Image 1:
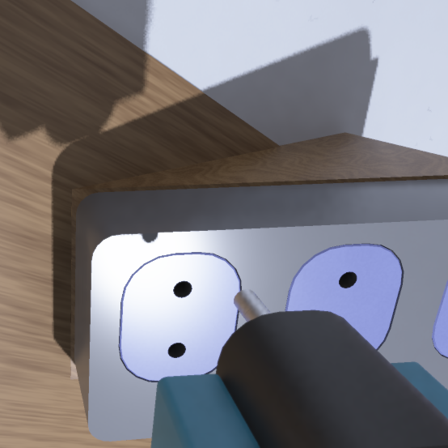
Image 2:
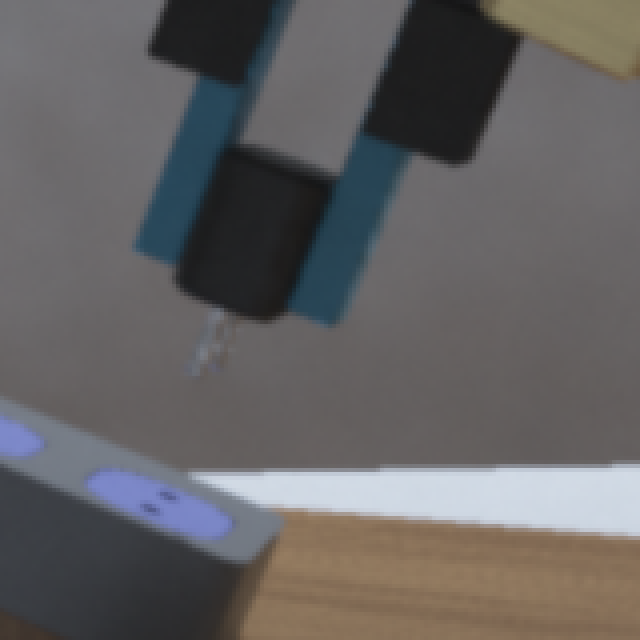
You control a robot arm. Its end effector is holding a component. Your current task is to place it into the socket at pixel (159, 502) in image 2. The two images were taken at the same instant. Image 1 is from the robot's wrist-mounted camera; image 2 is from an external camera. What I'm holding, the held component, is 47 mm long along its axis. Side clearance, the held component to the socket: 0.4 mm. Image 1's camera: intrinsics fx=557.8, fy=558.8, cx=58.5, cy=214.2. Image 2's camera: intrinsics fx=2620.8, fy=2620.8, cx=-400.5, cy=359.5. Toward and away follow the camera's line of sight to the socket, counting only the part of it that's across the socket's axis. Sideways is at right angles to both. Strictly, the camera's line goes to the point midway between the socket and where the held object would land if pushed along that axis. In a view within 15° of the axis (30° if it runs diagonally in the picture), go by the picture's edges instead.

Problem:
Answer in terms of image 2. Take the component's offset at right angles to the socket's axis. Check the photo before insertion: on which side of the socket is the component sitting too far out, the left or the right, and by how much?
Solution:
The left, 1.8 mm
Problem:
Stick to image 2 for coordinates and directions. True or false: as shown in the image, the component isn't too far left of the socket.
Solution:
False
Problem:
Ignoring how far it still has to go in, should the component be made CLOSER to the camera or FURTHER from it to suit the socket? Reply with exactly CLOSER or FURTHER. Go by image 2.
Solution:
FURTHER
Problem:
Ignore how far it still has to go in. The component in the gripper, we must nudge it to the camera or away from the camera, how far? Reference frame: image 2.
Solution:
Away from the camera, 17.7 mm.
